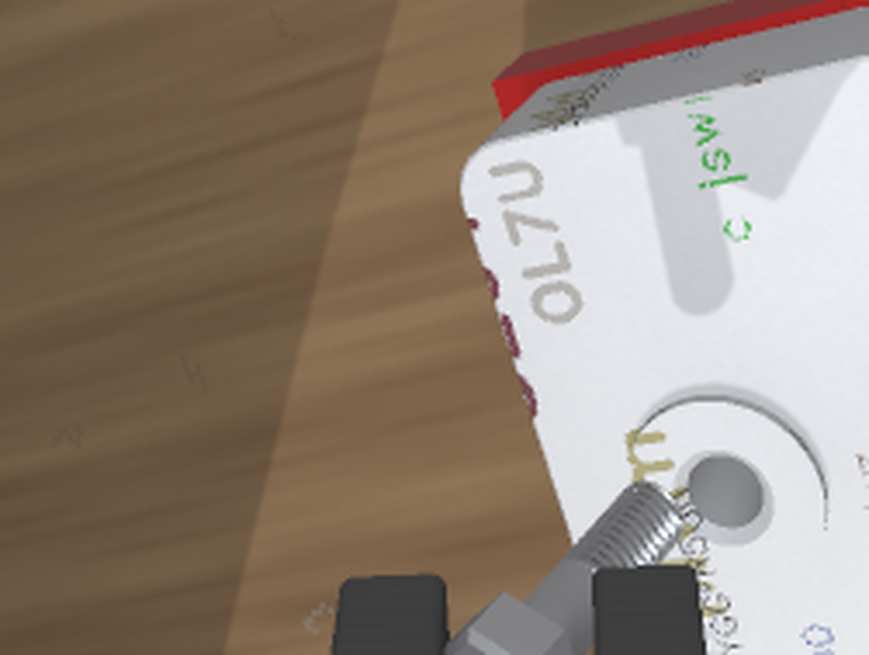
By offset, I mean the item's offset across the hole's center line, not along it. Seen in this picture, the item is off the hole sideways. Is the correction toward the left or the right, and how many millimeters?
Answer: Toward the right, 5.0 mm
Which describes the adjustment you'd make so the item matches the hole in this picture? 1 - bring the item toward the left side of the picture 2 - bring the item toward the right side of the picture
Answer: 2
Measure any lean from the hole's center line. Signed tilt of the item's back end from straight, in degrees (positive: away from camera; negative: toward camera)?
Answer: +10°
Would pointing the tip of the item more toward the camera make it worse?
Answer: Yes
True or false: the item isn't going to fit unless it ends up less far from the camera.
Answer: False
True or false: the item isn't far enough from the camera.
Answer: True
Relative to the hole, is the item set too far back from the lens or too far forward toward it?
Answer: Too far forward toward the lens, 4.3 mm.
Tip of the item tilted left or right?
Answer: Right
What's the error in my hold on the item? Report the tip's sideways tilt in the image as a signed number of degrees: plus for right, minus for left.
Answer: 13°
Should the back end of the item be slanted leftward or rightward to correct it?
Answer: It should be slanted rightward.
